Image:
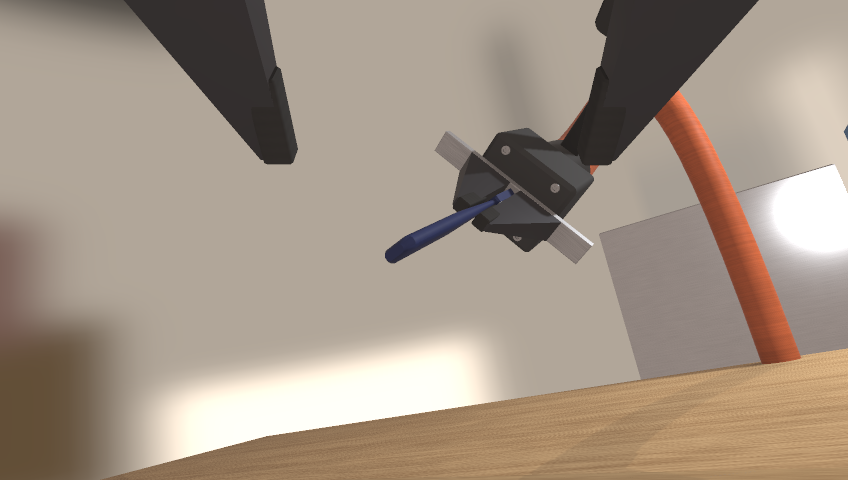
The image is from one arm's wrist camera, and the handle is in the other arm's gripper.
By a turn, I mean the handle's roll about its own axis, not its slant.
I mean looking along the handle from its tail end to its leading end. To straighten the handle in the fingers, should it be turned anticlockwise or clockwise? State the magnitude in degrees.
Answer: Clockwise, 17.6 degrees

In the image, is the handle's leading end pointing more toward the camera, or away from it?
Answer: Toward
